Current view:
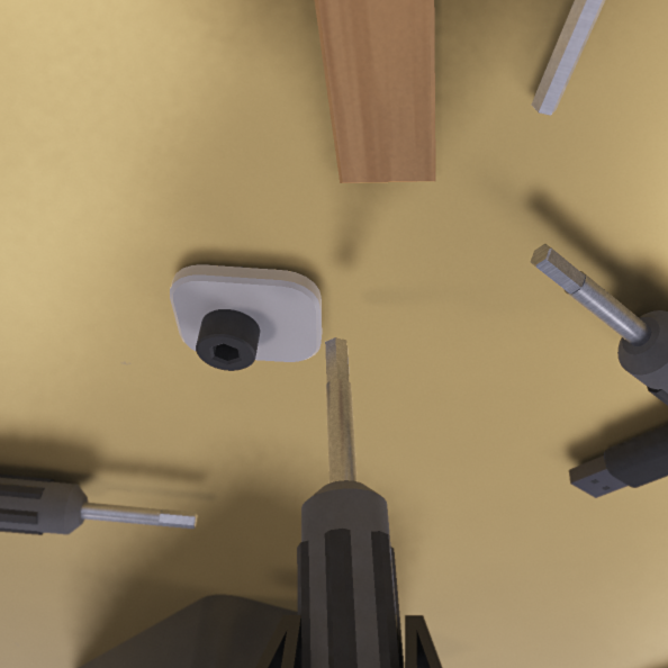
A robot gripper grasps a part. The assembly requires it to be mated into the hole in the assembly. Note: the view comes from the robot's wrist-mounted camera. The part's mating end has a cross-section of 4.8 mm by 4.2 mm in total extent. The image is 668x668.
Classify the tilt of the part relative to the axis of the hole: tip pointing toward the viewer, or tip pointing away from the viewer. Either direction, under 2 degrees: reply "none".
none

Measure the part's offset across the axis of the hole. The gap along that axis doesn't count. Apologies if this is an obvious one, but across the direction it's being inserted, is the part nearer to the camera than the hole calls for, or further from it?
nearer

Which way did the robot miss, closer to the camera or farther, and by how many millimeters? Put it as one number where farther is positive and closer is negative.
-9.3 mm
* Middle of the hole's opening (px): (225, 354)
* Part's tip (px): (336, 343)
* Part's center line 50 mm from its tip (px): (348, 599)
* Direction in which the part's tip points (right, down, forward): [-0.09, -0.82, 0.57]

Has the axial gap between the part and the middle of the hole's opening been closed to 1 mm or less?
Yes
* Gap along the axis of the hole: 0.4 mm
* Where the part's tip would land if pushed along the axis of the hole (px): (336, 342)
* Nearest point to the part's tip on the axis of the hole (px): (225, 355)
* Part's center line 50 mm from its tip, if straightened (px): (312, 598)
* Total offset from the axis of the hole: 22.8 mm
